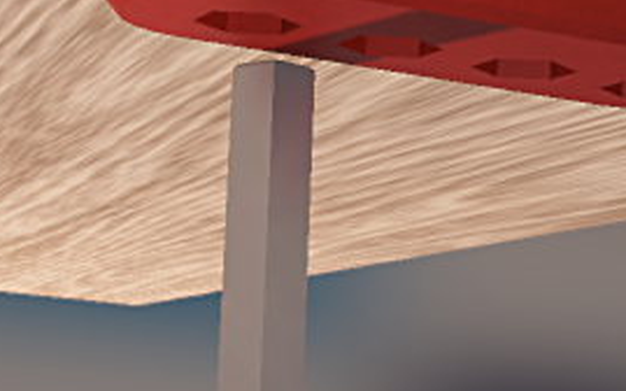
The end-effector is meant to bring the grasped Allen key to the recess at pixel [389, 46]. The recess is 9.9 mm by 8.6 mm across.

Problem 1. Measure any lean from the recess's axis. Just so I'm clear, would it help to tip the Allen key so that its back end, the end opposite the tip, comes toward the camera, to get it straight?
No
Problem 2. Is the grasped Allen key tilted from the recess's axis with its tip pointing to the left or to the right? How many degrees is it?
2° left
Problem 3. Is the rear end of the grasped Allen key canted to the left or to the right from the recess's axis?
Right
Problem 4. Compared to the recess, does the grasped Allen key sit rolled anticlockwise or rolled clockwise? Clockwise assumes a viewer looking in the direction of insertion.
Anticlockwise
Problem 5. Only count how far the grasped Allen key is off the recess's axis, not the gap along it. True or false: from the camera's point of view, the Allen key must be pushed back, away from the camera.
False
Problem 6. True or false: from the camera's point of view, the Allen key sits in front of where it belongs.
False
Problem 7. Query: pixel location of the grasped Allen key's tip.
(273, 71)
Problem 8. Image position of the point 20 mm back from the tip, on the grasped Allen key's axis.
(265, 270)
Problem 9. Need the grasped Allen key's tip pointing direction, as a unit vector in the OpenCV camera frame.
[0.06, -0.98, 0.21]
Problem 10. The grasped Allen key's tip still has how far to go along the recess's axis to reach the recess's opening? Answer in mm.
0.6 mm
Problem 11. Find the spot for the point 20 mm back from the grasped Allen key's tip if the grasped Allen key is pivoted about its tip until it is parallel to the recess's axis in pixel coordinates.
(256, 272)
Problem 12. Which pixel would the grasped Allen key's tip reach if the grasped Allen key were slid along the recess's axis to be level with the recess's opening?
(274, 65)
